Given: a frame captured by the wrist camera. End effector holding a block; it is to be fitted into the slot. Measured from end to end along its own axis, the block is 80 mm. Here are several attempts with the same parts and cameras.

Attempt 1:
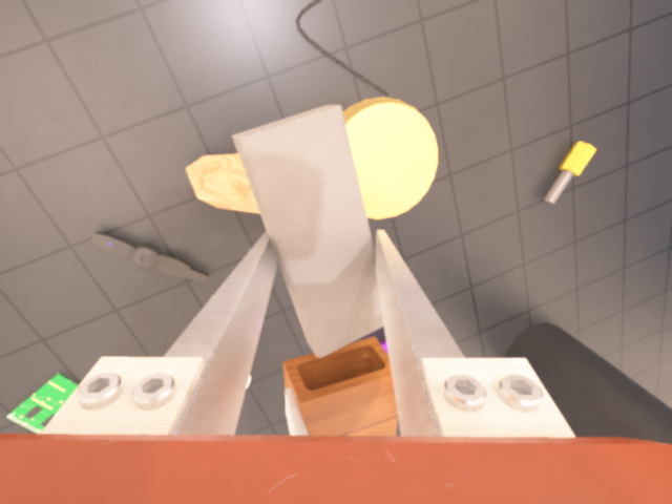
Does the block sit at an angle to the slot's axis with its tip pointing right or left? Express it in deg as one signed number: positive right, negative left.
14

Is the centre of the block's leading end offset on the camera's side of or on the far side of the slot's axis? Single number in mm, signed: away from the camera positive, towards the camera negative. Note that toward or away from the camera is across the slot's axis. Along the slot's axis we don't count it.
5

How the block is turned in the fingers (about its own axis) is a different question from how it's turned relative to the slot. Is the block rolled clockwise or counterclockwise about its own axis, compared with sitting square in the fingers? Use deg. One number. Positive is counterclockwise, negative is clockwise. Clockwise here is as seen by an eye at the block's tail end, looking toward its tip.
24

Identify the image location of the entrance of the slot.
(341, 366)

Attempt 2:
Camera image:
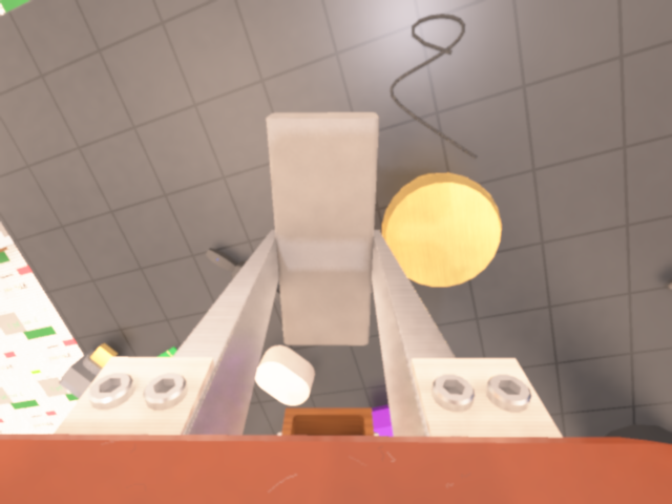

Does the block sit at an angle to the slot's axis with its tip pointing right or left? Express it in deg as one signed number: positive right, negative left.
0

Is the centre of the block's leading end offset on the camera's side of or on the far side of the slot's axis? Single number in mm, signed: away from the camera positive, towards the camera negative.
0

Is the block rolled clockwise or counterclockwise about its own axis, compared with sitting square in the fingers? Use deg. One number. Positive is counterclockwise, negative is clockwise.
0

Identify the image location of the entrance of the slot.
(328, 428)

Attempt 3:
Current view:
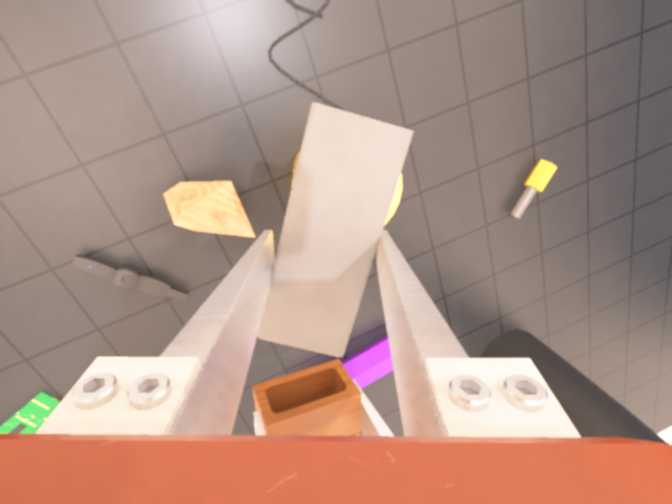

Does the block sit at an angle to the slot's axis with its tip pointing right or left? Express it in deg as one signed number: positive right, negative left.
-16

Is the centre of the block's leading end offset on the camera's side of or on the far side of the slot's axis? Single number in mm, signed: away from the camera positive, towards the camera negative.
-7

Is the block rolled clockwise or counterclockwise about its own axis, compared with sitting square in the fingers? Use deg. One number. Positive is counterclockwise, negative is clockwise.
1

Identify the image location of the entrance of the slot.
(306, 389)
